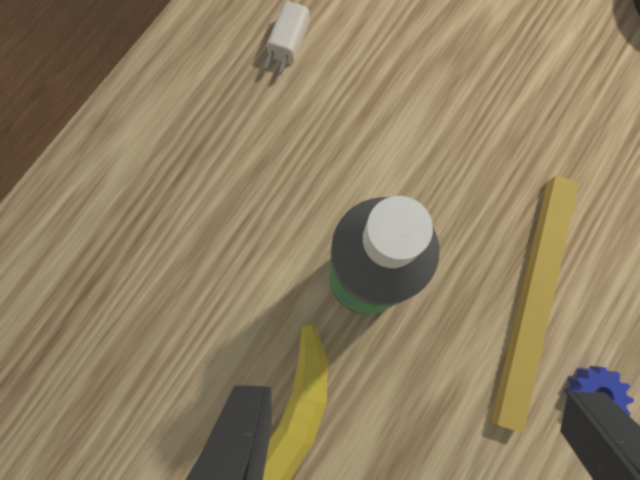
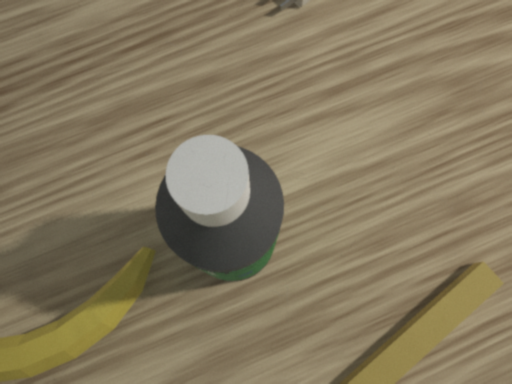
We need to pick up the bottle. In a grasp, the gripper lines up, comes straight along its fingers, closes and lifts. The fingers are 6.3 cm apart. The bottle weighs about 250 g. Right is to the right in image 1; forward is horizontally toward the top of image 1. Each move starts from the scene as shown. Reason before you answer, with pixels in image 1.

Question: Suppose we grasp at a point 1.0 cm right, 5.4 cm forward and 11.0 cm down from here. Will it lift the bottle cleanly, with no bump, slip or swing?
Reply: Open fingertips: [320, 252] and [454, 254]
Their height above the table: 14.3 cm
Way in: clear.
The fingers overlap it by 2.2 cm from their tips.
Width at the pads: 2.6 cm
Once gripped, the pads press on it about 20° from head-on.
Weight: about 250 g
Center of mass: [375, 262]
The pads can hold that.
Answer: Yes

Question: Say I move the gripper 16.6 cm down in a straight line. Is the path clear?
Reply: Path of the gripper's tip: [416, 408] to [359, 365]
Height above the table: 25.3 cm to 8.7 cm
Nothing is in the way.
Answer: Yes

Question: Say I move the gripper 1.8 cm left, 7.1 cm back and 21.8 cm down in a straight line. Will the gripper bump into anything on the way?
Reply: Path of the gripper's tip: [416, 408] to [328, 473]
Height above the table: 25.3 cm to 3.5 cm
Nothing is in the way.
Answer: No.

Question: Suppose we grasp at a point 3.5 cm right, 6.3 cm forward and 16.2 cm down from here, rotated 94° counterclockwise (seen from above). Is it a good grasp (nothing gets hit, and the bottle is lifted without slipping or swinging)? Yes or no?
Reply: Open fingertips: [413, 203] and [423, 309]
Their height above the table: 9.1 cm
Way in: clear.
The fingers overlap it by 2.1 cm from their tips.
They meet a corner or a slope.
That's too steep for friction to hold.
Answer: No

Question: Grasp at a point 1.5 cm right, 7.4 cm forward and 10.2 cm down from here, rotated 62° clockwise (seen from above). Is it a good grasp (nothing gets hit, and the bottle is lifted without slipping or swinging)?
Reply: Open fingertips: [368, 151] and [434, 267]
Their height above the table: 15.1 cm
Way in: clear.
The fingers overlap it by 1.9 cm from their tips.
Width at the pads: 2.7 cm
Once gripped, the pads press on it head-on.
Weight: about 250 g
Center of mass: [375, 262]
The pads can hold that.
Answer: Yes.
